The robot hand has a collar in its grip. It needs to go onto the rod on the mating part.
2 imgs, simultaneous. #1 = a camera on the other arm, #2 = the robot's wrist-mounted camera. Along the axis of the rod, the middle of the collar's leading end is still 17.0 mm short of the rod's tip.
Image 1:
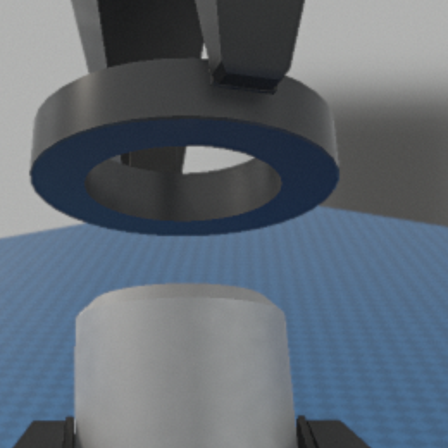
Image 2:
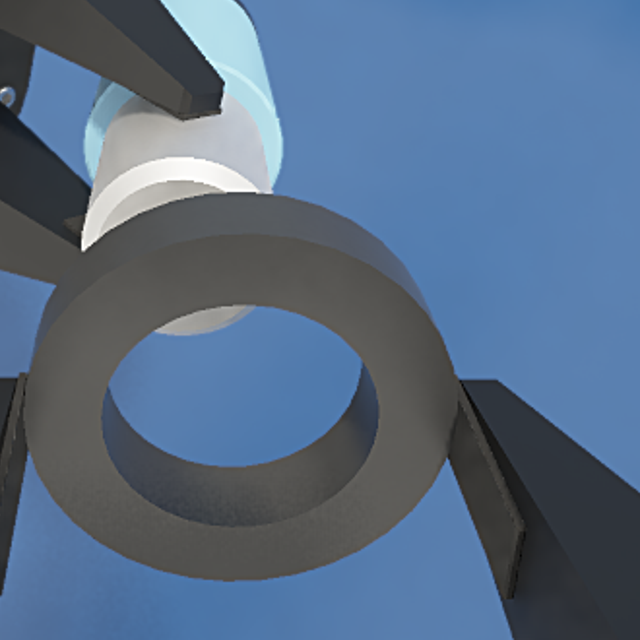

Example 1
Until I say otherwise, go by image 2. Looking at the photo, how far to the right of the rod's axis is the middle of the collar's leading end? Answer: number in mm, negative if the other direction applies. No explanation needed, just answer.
5.5
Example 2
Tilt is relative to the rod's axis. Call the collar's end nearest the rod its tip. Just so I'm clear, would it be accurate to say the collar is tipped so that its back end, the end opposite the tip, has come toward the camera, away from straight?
No
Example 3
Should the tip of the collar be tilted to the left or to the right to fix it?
The tip should be tilted to the right.
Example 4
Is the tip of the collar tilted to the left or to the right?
The tip is tilted to the left.
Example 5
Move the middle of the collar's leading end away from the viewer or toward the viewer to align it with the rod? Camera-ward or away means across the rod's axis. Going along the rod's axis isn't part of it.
Toward
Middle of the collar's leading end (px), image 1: [181, 187]
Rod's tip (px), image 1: [178, 303]
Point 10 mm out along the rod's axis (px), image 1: [175, 223]
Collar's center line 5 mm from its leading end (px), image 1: [181, 154]
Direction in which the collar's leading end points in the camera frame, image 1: [-0.03, 0.89, -0.45]
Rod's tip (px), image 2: [181, 257]
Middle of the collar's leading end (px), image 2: [233, 367]
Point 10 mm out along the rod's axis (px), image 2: [180, 304]
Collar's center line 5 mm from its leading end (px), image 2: [237, 400]
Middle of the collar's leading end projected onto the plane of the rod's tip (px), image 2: [227, 278]
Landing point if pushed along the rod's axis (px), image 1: [187, 313]
